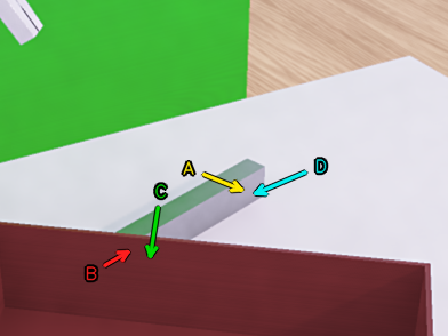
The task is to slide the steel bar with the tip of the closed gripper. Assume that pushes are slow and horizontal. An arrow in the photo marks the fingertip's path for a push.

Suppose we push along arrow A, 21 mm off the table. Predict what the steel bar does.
It slides, and turns clockwise by about 20° (seen from above).
